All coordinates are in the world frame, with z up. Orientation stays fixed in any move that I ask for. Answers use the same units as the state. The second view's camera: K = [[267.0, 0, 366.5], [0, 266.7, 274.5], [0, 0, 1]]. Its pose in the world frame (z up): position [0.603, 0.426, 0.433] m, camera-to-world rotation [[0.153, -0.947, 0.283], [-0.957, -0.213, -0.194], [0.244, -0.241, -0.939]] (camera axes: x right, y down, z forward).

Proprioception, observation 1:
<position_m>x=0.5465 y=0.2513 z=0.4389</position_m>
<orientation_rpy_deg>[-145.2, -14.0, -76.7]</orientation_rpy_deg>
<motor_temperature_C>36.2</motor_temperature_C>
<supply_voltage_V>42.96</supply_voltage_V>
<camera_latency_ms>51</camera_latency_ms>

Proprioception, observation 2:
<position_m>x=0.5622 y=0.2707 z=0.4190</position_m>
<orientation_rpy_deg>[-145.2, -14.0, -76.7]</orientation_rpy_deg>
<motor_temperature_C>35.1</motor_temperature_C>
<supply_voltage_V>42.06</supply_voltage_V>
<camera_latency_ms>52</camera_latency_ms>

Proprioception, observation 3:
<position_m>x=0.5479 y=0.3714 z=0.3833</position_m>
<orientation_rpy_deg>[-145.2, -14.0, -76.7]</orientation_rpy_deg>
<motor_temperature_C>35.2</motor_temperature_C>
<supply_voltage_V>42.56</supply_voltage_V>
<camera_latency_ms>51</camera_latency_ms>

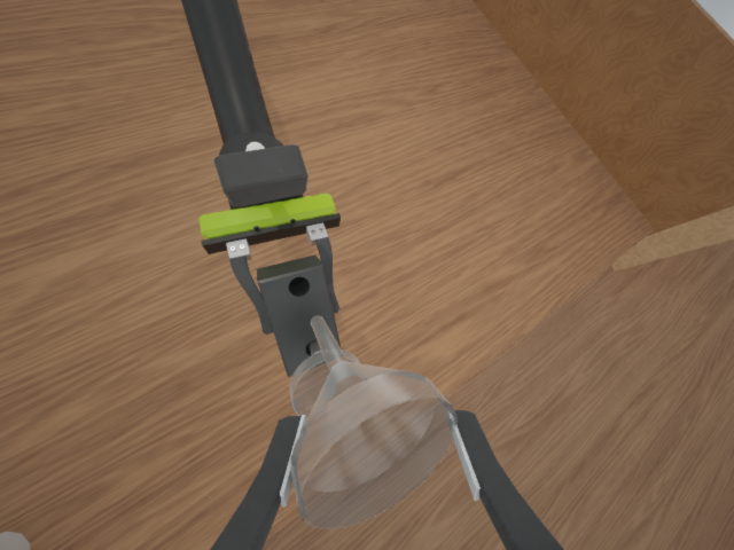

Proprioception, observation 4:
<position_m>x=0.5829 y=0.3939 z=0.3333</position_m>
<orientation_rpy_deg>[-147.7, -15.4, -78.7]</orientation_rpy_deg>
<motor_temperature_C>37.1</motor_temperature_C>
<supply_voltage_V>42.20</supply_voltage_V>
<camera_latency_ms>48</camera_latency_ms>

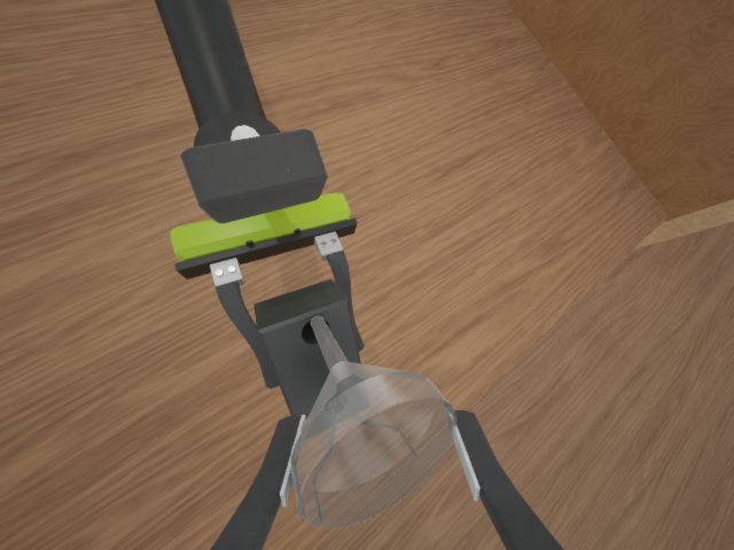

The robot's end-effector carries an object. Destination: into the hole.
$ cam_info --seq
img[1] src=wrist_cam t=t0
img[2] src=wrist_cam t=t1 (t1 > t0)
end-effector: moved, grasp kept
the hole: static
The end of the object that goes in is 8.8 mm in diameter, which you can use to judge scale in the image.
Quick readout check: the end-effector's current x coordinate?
0.5829 m
